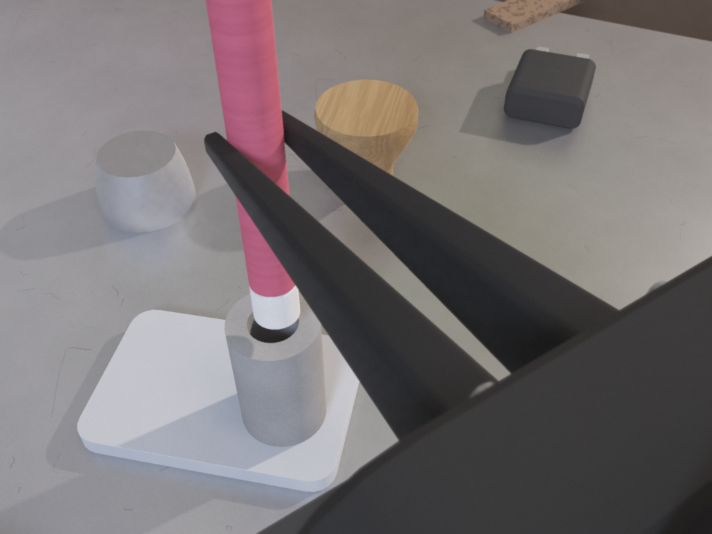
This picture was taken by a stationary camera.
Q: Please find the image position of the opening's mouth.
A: (272, 322)
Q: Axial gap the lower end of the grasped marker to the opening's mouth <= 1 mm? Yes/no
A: No
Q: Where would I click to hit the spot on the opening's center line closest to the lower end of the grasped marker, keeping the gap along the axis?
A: (270, 305)
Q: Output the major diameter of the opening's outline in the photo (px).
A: 53
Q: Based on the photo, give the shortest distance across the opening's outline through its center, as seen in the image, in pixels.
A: 39
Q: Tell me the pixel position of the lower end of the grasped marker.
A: (277, 314)
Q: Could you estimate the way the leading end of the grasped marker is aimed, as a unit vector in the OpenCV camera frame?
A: [0.02, 0.74, 0.68]
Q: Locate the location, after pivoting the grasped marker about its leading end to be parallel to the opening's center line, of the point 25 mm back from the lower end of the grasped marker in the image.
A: (269, 252)
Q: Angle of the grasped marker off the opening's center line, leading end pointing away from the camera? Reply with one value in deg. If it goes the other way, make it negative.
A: -3
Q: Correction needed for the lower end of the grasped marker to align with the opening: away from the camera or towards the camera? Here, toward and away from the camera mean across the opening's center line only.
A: Away
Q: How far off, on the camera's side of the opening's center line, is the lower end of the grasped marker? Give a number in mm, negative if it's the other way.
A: 4
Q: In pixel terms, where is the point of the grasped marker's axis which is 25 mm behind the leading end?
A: (269, 250)
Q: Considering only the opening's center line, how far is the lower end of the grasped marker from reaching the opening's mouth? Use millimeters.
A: 8 mm
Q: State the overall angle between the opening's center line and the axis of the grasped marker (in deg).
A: 3
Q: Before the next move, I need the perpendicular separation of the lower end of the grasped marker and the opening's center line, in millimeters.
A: 4
